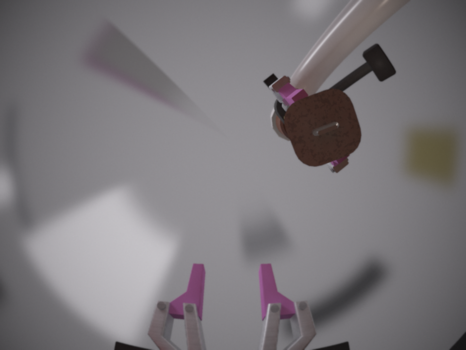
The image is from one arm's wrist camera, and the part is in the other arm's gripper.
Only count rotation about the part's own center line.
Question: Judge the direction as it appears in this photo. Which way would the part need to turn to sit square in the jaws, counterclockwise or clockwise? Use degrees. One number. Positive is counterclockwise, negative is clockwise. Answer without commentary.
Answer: 16
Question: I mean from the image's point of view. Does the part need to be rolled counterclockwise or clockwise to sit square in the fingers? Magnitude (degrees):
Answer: Counterclockwise, 16°
